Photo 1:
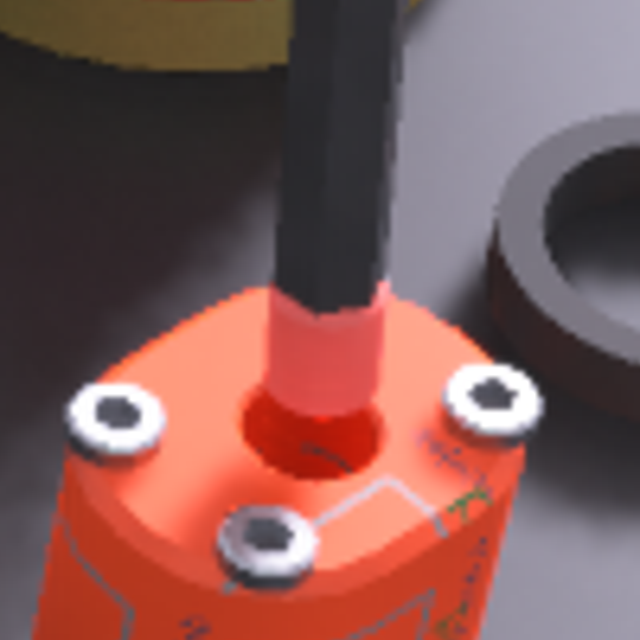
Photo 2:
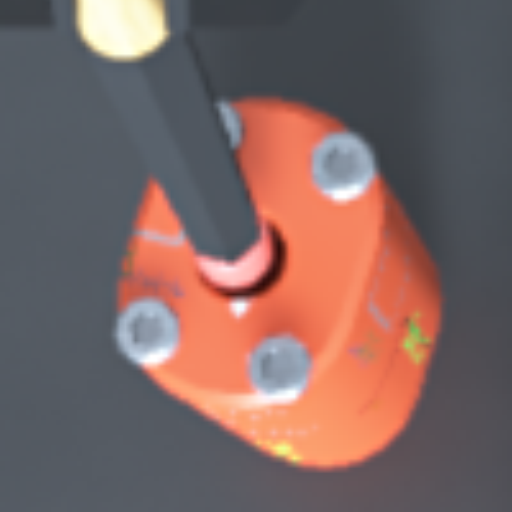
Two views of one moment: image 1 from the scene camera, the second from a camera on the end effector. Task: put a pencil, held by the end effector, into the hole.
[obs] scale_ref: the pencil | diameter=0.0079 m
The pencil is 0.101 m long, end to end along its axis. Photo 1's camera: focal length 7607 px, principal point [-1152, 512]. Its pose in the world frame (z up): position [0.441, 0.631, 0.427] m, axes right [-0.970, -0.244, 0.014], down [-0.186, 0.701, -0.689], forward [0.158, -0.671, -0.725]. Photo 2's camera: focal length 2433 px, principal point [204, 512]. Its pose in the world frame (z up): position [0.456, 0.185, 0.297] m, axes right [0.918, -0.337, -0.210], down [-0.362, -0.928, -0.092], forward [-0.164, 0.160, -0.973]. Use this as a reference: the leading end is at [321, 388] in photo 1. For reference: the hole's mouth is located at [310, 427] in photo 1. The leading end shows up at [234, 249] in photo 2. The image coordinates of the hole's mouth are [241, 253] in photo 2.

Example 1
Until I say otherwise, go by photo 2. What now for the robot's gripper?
Tilt the pencil's back end 6 degrees left, pivoting on its leading end. Then slide it straight in.
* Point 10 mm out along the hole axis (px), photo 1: [333, 324]
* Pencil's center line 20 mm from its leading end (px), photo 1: [337, 167]
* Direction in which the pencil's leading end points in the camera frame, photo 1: [0.08, 0.73, 0.68]
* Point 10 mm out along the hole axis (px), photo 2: [221, 234]
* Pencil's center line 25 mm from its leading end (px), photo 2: [209, 195]
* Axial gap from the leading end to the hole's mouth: 3.5 mm
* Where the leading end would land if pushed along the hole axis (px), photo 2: [240, 256]
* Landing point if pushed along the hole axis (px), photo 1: [313, 424]
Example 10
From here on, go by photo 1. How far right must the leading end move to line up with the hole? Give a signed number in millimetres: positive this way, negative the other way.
-0.1
